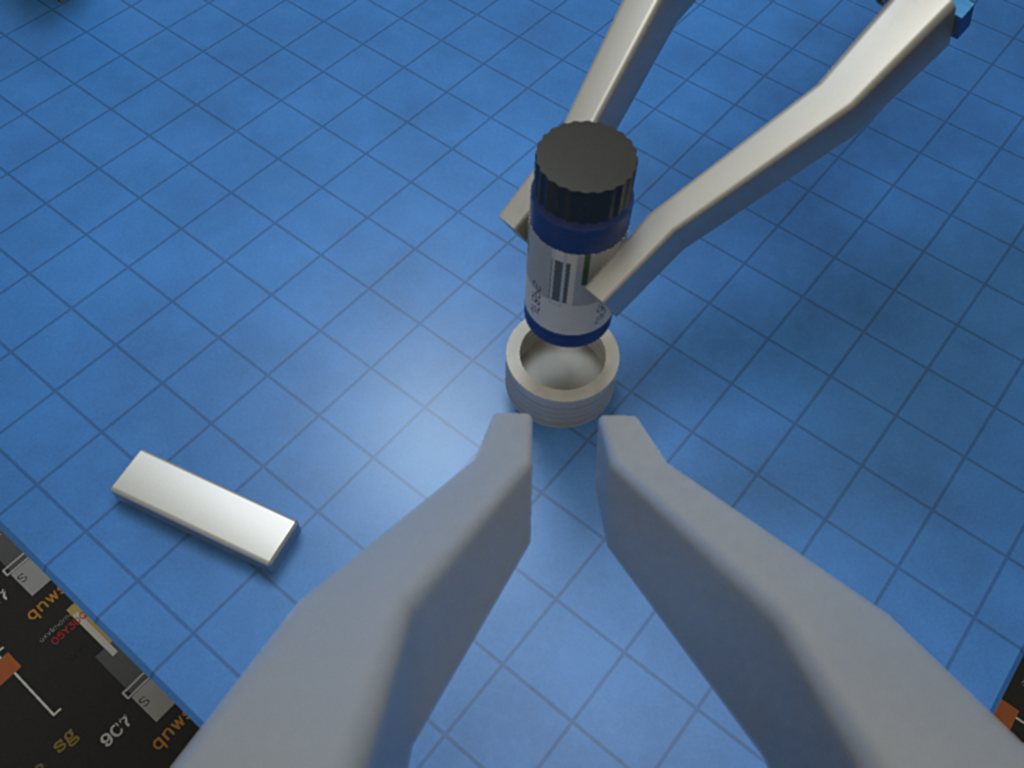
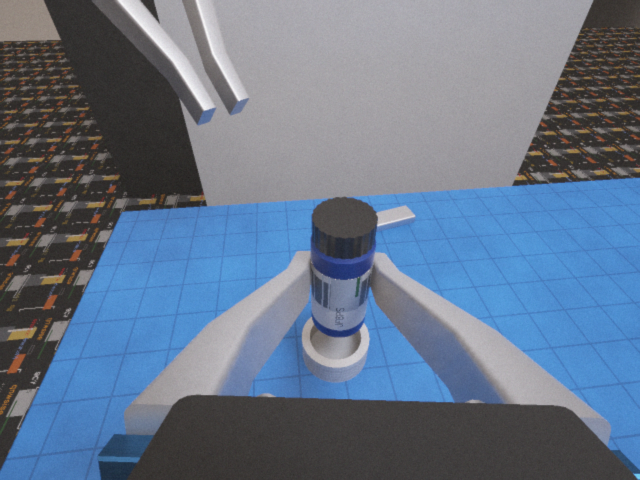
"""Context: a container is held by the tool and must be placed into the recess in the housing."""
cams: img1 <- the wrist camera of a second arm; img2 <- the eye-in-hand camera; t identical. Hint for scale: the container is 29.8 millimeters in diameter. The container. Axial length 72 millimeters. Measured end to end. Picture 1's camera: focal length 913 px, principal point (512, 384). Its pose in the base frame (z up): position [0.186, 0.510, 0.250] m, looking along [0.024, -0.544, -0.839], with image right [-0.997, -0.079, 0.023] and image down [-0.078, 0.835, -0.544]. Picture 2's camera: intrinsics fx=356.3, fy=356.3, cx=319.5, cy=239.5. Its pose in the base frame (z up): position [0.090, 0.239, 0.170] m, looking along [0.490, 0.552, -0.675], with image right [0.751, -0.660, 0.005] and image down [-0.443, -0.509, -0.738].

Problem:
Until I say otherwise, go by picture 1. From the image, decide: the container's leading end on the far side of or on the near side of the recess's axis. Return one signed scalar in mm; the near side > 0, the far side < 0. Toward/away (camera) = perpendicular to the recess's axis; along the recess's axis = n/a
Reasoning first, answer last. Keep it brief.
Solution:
Picture 1: bottom at (567, 315), recess at (562, 353)
Picture 2: bottom at (338, 316), recess at (335, 335)
Let g be the gap along the axis, d the offset away from picture 1's camera, and s the offset to the right in picture 1
s ≈ 0.1 mm
In picture 1 it looks 13.1 mm out along the axis: 0.58 g + 0.82 d = 13.1
In picture 2 it looks 10.6 mm out along the axis: 0.54 g - 0.61 d - 0.58 s = 10.6
Solving: g = 21.0 mm, d = 1.1 mm
So: -1.1
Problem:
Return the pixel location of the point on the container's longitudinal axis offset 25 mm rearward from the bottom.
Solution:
(573, 267)
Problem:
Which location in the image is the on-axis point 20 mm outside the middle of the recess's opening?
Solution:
(566, 319)
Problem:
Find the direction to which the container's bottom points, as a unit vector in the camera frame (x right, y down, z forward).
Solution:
[-0.02, 0.54, 0.84]
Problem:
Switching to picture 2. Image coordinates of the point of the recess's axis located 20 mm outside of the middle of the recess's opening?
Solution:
(336, 316)
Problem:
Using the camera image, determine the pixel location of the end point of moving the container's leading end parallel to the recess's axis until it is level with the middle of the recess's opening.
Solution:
(336, 337)
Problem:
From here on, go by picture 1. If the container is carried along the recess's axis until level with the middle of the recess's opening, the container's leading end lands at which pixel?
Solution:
(563, 350)
